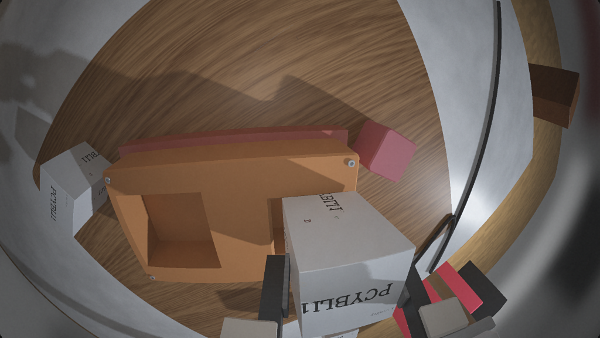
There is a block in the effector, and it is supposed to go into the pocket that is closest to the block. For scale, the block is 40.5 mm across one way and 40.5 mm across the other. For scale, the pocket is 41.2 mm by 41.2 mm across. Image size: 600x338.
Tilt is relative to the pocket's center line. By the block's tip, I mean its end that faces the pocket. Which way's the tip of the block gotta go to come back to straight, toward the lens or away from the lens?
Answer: Toward
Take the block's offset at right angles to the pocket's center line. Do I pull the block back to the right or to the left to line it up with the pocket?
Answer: left
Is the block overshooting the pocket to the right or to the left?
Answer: right
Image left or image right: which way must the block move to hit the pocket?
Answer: Image left
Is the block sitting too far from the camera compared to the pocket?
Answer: No
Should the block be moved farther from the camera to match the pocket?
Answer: Yes
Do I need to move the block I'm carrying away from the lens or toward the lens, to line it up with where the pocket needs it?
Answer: I need to move it away from the lens.
